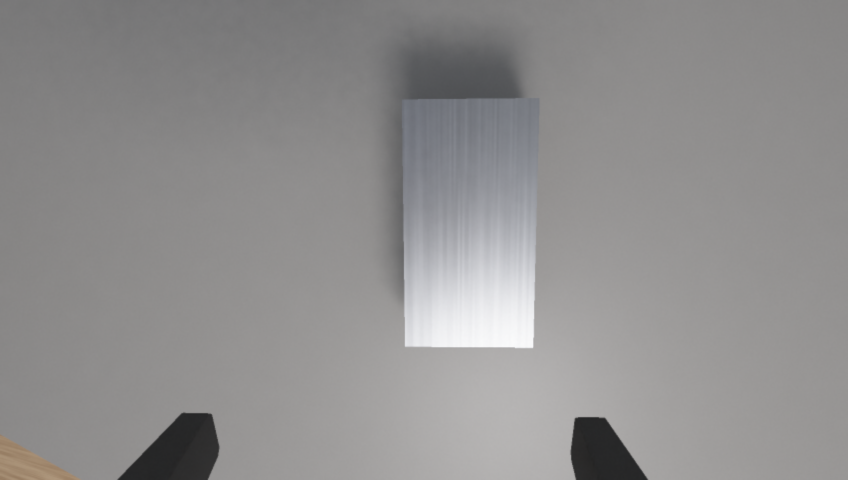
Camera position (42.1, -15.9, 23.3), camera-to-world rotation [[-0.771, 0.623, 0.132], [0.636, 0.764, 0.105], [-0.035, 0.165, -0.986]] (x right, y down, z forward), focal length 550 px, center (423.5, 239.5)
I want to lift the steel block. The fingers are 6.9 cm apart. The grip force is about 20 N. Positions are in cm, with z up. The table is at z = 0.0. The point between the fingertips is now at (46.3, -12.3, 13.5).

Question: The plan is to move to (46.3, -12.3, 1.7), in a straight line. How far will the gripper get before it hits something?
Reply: About 9.9 cm

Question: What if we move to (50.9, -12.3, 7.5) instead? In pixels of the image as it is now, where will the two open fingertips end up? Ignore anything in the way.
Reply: (185, 421) and (406, 423)

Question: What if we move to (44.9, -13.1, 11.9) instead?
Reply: (265, 332) and (583, 334)

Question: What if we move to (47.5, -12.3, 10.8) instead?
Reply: (224, 404) and (506, 407)

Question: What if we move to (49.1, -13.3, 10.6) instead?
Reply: (154, 411) and (429, 413)

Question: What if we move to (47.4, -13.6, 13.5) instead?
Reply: (131, 419) and (485, 423)

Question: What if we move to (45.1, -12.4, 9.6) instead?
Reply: (308, 329) and (573, 331)
